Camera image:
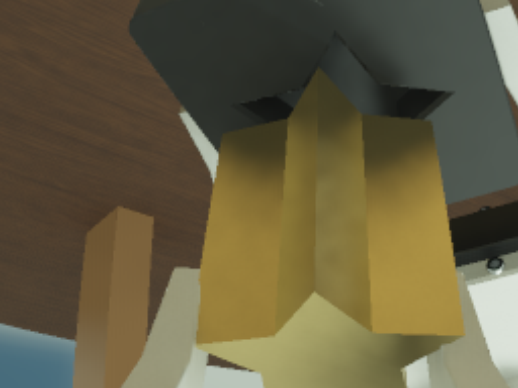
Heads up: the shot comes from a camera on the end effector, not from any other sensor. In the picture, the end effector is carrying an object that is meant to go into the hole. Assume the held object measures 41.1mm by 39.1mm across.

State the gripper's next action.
Move the object 3.2 mm right and 1.4 mm closer to the camera. Then push it straight in.
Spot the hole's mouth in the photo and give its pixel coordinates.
[344, 125]
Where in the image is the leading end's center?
[328, 151]
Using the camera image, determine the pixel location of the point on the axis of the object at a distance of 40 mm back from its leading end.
[328, 328]
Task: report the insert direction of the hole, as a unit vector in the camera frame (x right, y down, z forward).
[0.01, -0.68, 0.73]
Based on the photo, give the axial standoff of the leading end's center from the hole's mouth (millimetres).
6.1 mm
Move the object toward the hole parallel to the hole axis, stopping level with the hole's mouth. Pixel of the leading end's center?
[329, 130]
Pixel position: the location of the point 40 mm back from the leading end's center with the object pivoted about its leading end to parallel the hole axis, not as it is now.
[327, 328]
